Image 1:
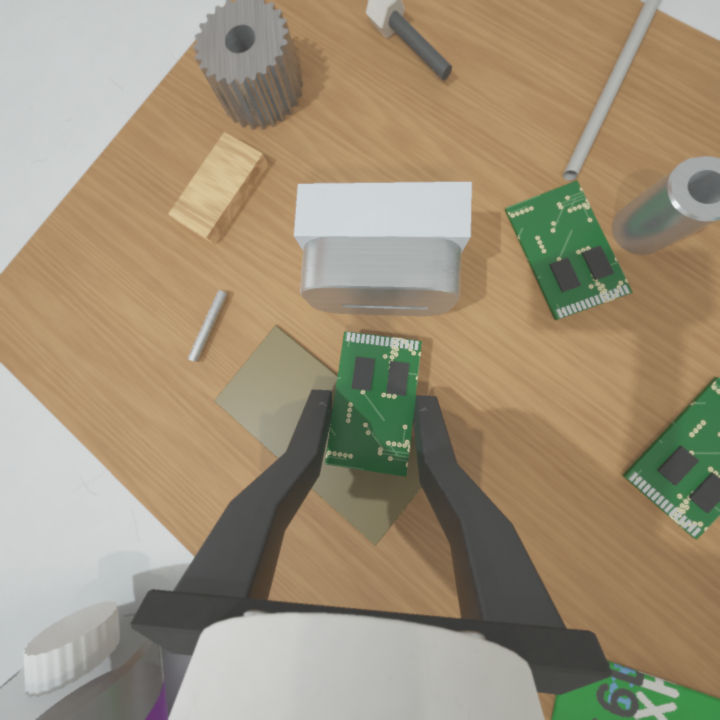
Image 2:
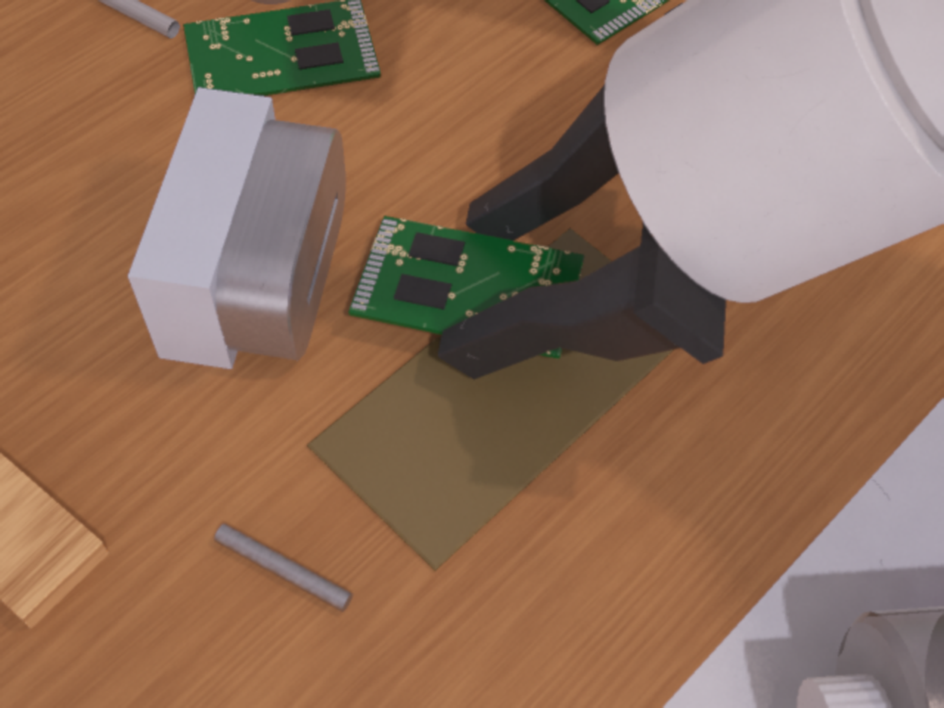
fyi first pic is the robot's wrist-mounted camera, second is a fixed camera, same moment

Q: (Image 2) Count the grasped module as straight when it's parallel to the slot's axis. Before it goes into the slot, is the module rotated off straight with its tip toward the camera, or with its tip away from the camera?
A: It's rotated with its tip away from the camera.
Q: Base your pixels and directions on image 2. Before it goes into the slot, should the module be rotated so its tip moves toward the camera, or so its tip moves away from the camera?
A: It should be rotated so its tip moves toward the camera.
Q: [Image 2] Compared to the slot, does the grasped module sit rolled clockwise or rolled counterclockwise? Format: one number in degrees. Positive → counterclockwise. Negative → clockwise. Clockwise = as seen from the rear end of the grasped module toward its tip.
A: -2
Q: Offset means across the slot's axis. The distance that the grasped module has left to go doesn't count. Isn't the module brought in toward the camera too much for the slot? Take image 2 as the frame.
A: No
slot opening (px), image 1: [384, 307]
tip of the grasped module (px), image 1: [382, 336]
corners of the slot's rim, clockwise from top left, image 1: [343, 305], [426, 307], [425, 309], [343, 306]
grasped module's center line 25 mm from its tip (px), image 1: [374, 396]
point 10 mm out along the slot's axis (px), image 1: [382, 331]
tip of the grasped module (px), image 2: [366, 264]
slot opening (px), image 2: [323, 246]
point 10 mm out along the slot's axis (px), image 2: [361, 252]
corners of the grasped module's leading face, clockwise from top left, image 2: [383, 215], [384, 219], [348, 315], [348, 311]
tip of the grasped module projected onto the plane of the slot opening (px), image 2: [324, 257]
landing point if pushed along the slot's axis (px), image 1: [383, 310]
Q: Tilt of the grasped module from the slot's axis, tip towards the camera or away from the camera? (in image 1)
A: away
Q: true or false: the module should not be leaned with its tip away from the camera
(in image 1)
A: true
